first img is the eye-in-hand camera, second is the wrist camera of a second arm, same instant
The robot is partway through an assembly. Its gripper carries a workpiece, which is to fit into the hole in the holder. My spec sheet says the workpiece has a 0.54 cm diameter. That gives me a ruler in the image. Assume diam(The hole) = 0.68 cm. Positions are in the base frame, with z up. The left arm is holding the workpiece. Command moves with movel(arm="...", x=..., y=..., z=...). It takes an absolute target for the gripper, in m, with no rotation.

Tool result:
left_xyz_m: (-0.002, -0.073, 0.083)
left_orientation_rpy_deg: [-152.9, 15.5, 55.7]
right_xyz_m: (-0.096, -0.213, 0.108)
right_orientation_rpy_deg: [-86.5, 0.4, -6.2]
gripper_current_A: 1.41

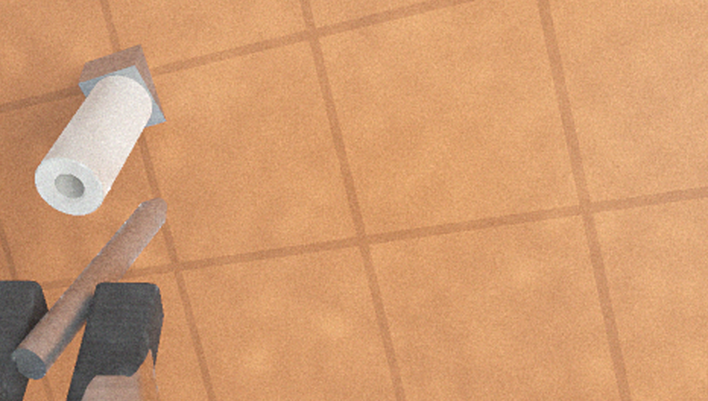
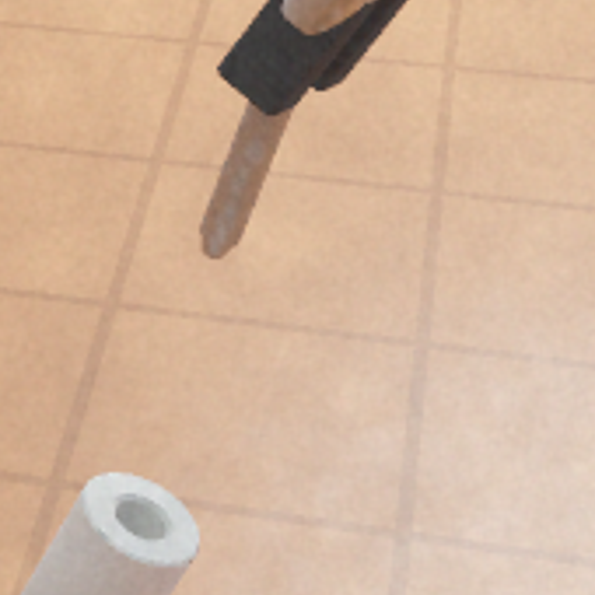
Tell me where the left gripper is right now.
(-0.002, -0.073, 0.083)
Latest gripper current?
1.41 A
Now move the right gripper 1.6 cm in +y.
movel(arm="right", x=-0.096, y=-0.197, z=0.108)
